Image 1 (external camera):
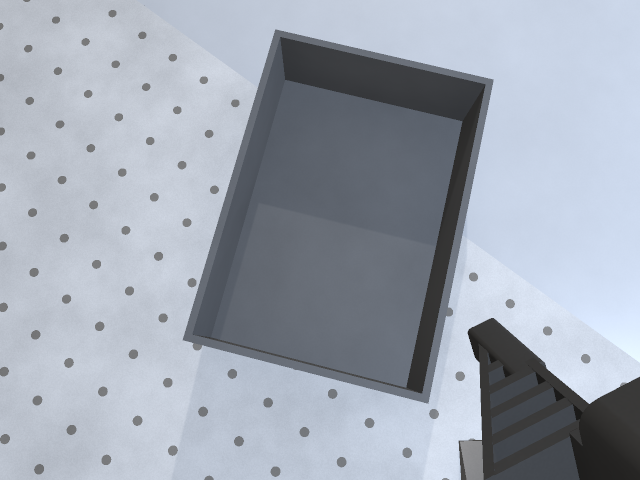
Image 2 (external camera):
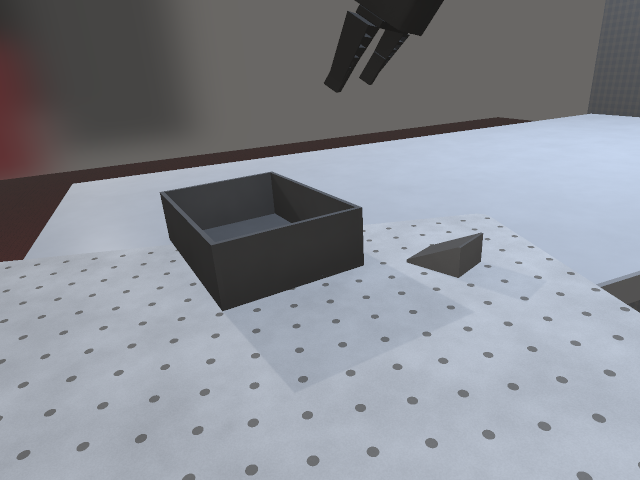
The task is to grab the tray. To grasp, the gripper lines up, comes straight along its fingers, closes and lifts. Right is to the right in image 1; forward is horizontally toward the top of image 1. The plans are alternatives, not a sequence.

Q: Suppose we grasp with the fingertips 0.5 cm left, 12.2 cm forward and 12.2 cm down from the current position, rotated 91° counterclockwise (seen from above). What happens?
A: It slips out as the fingers close.

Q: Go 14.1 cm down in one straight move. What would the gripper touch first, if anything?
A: The tray

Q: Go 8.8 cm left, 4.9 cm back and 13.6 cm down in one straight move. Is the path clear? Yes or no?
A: No

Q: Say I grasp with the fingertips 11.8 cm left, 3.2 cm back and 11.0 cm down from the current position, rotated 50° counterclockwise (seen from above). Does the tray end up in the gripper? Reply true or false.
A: true

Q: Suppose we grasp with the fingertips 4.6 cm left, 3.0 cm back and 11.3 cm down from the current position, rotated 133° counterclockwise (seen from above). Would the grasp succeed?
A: Yes.

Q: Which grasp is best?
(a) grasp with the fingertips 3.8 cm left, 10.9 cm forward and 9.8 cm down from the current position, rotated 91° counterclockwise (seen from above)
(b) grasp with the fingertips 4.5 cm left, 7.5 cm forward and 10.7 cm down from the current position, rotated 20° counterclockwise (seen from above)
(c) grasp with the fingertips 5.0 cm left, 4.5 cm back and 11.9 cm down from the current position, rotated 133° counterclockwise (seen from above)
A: (c)

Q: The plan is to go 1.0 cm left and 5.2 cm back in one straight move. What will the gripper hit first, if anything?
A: Nothing
